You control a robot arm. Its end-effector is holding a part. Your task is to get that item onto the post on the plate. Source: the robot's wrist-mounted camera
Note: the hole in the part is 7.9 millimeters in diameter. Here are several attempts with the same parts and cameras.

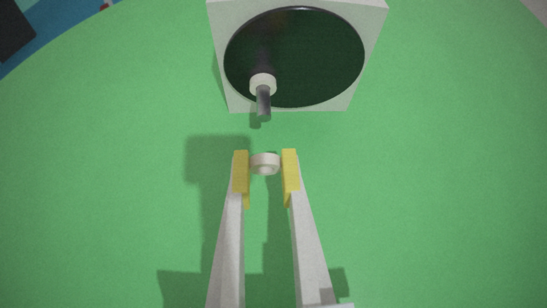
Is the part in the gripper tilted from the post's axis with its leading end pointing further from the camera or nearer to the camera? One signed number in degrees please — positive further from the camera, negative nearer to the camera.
0

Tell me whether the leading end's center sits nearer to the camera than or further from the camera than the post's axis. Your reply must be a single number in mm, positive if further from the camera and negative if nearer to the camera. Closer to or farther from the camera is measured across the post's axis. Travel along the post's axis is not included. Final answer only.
0

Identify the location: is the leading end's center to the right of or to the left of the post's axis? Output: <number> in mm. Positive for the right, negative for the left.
0

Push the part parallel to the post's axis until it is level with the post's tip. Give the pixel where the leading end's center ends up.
x=263, y=118

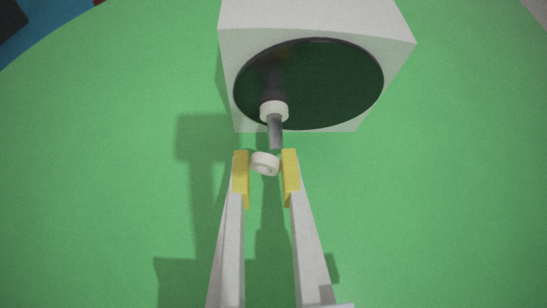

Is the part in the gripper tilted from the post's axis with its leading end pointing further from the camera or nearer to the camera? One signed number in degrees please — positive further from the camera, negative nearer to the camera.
3

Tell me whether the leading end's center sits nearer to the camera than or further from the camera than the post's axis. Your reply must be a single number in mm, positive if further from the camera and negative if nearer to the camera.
-3

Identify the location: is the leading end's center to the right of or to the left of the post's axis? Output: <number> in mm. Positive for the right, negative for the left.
-4

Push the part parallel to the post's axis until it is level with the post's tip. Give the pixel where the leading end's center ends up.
x=266, y=149

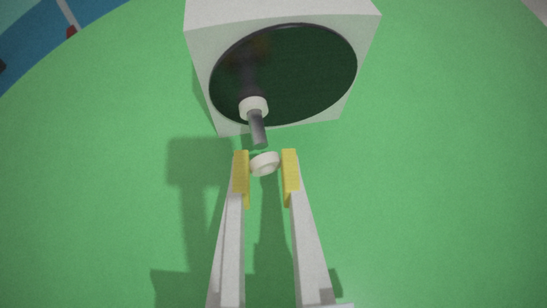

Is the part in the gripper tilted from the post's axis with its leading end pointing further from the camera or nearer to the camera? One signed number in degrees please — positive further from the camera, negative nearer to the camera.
-1

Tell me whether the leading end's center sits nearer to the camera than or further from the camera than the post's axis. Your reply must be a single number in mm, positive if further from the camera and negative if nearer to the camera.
0

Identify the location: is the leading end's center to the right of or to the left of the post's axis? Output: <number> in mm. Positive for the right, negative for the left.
0

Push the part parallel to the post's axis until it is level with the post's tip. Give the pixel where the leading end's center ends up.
x=260, y=146

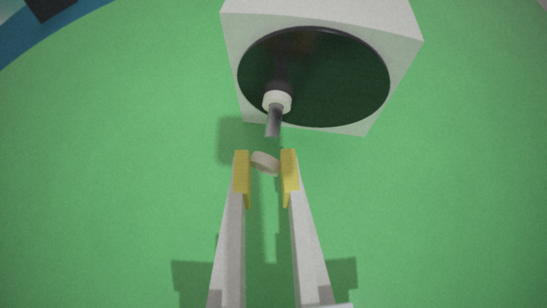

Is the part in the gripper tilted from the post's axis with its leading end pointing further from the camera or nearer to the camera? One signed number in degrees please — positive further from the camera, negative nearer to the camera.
-4

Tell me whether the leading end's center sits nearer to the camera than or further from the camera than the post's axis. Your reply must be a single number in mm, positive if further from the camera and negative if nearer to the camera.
0

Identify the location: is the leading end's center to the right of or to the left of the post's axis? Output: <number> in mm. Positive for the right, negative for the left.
0

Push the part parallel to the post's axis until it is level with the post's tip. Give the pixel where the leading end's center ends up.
x=270, y=140

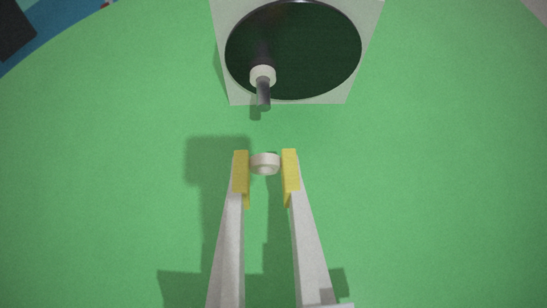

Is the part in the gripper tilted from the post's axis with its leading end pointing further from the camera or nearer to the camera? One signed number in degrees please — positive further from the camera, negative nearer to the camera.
0

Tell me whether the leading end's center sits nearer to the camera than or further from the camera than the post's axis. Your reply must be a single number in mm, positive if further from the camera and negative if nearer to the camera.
0

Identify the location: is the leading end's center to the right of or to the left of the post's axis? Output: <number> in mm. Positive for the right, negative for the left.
0

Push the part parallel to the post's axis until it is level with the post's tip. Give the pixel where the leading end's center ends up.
x=263, y=108

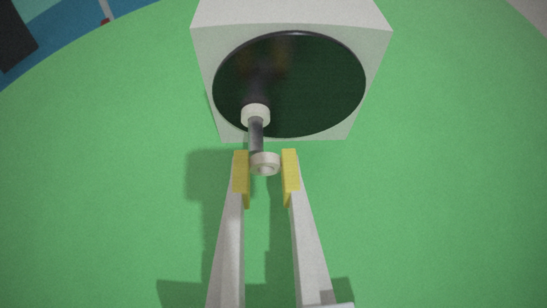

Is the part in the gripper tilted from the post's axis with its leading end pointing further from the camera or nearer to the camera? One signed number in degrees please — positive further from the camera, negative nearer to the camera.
0

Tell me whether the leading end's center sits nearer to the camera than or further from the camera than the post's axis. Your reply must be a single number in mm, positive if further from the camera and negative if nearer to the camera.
1

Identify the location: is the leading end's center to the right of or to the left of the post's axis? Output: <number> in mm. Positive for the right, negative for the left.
4

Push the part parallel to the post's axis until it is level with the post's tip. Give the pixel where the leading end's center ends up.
x=264, y=154

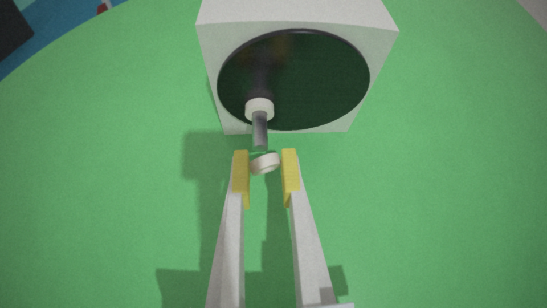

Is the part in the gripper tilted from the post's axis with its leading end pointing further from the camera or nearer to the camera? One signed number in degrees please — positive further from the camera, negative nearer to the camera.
-9

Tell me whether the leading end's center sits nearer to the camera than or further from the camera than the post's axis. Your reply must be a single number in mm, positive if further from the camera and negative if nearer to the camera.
0

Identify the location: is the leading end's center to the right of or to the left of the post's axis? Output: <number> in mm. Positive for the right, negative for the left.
1

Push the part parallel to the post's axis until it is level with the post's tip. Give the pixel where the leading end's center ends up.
x=262, y=148

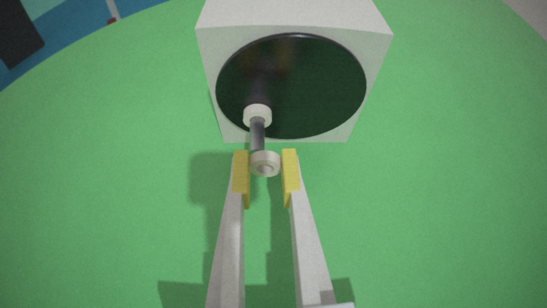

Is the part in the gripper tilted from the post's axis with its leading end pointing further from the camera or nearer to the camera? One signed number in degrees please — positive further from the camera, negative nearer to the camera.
6

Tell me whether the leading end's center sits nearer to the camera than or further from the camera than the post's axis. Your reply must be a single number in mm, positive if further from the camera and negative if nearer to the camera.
-1

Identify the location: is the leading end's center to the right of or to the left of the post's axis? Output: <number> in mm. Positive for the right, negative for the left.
4

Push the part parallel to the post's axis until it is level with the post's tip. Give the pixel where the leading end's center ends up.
x=265, y=152
